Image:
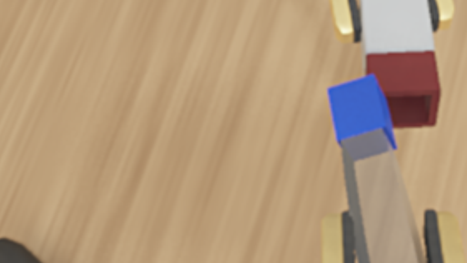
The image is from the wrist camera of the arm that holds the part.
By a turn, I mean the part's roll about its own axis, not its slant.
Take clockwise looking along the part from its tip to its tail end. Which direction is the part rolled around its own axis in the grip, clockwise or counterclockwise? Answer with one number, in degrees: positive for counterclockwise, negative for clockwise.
-16.0
